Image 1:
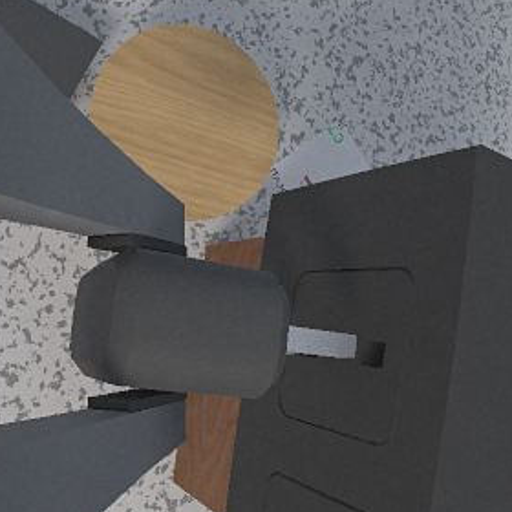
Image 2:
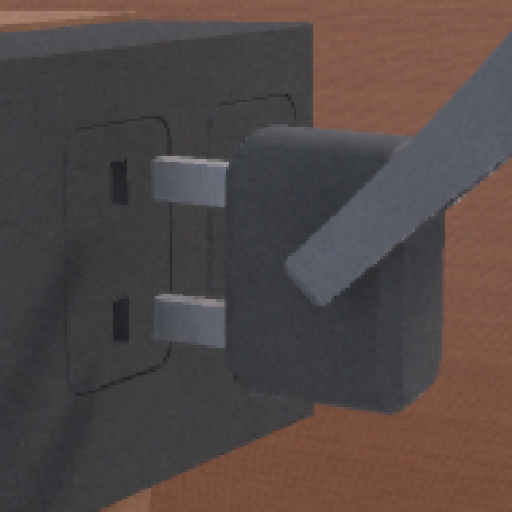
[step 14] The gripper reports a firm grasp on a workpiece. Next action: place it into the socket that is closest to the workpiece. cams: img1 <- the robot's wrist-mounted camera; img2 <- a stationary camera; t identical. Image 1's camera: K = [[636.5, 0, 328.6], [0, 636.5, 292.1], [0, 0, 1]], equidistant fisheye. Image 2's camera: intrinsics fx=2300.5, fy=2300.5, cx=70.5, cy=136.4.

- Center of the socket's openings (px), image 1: [338, 349]
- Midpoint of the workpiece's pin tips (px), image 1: [316, 346]
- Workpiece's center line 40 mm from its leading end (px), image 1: [115, 319]
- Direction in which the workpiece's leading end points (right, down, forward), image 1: [0.84, 0.15, 0.53]
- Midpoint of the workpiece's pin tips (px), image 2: [155, 246]
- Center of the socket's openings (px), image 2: [120, 252]
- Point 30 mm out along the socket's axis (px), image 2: [291, 266]
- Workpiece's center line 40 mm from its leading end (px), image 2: [394, 274]
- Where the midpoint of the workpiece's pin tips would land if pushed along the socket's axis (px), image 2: [120, 244]
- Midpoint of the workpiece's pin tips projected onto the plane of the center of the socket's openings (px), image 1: [342, 350]
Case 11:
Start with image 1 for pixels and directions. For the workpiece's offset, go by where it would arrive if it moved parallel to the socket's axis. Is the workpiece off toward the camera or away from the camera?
toward the camera
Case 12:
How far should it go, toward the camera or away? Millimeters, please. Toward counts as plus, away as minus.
-1.4 mm
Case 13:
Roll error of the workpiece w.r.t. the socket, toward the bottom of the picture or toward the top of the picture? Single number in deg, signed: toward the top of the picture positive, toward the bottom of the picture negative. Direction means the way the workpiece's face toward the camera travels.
+4
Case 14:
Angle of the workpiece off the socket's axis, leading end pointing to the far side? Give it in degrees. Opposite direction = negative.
-2
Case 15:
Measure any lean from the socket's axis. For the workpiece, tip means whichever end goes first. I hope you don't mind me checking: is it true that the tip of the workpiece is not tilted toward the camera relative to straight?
No
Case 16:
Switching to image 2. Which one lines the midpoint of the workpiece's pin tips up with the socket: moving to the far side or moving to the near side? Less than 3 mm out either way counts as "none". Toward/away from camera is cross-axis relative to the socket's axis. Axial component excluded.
none
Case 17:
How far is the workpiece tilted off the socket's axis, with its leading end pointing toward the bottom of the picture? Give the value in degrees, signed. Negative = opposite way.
-2
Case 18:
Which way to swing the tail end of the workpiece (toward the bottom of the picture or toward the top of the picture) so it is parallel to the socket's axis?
Up
